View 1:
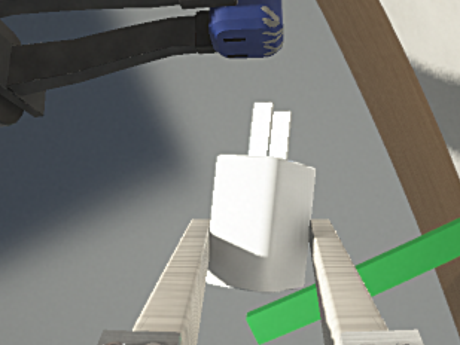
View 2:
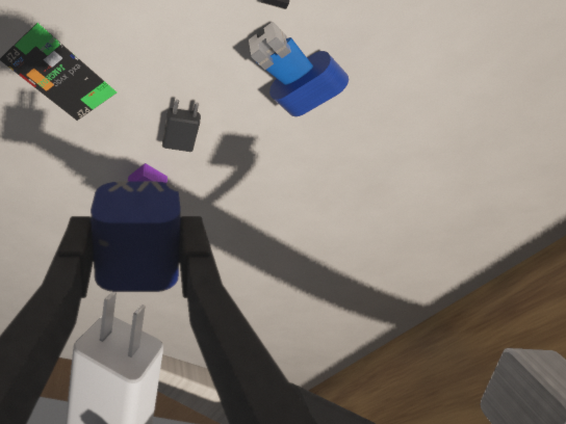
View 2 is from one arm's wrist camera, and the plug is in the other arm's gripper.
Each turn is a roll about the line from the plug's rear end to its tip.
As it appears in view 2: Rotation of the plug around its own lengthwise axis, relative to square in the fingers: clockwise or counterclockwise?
Clockwise
